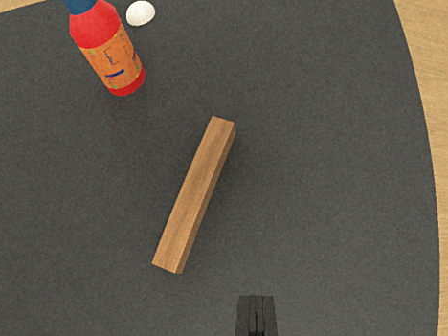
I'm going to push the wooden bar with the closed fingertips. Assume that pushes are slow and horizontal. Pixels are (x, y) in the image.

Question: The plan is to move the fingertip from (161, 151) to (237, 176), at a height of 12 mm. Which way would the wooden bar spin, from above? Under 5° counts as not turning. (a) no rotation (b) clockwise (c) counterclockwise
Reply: b
